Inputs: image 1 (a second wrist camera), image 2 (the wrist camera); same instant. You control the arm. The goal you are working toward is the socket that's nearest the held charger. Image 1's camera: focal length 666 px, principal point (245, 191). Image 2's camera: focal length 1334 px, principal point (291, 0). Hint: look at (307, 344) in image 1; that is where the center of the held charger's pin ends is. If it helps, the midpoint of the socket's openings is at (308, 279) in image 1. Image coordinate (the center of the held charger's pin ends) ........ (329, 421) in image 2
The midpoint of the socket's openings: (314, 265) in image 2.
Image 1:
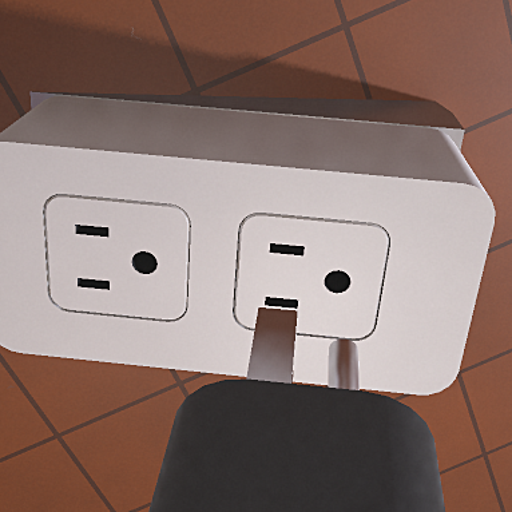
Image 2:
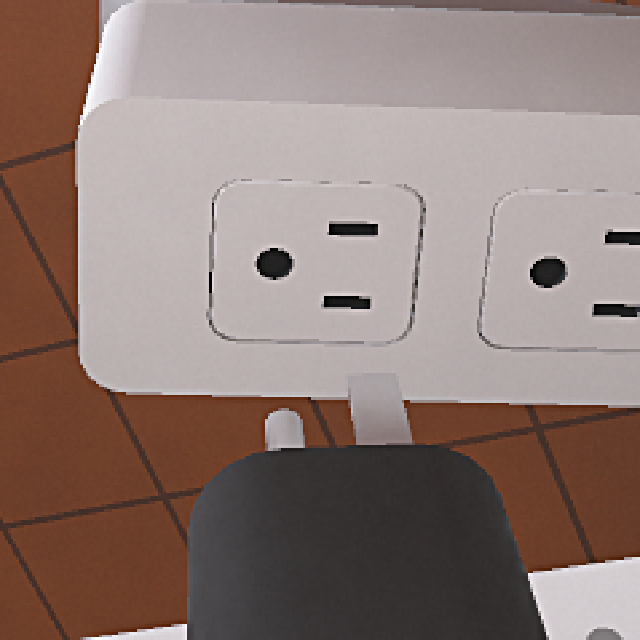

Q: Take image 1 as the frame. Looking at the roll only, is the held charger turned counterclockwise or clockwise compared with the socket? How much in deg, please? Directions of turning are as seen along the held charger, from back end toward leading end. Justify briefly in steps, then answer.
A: Across its leading end, its midline runs from (258, 339) to (357, 349)
Matched to the socket, that would run from (258, 338) to (357, 350)
So it's rolled about 2° counterclockwise
Answer: 2° counterclockwise
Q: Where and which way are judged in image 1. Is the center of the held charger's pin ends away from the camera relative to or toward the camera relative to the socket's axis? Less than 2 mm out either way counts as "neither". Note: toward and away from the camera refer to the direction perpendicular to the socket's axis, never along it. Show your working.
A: Image 1: leading end at (307, 344), socket at (308, 279)
Image 2: leading end at (329, 421), socket at (314, 265)
Let g be the gap along the axis, d the offset away from image 1's camera, and s the offset to the right in image 1
s ≈ -0.5 mm
In image 1 it looks 10.7 mm out along the axis: 0.51 g + 0.86 d = 10.7
In image 2 it looks 19.6 mm out along the axis: 0.56 g - 0.83 d = 19.6
Solving: g = 28.4 mm, d = -4.4 mm
Answer: Toward
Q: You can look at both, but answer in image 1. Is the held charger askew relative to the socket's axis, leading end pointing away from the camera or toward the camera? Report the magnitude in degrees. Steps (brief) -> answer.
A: If it were straight, the held charger would be seen about 36° from end-on
It's seen about 41° from end-on
Its back end leans 41 - 36 = 5° away from the camera, so its leading end points toward the camera
Answer: 5° toward
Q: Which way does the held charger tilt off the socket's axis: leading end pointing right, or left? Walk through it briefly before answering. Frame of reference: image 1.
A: Leading end at (307, 344)
30 mm back along its center line: (297, 505)
If it were straight, that would be at (309, 490)
The difference has a component of 12.1 px left
At about 8.07 px/mm, that's 12.1 / 8.07 = 1.5 mm
Its back end leans asin(1.5 / 30) = 3° that way, so its leading end points right
Answer: Right
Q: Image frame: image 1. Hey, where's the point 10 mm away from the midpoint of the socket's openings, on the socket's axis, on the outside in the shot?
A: (309, 305)
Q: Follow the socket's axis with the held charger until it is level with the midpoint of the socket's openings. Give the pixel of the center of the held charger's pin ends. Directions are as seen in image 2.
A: (319, 289)
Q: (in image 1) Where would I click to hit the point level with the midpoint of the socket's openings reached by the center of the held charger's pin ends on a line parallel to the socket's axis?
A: (306, 260)
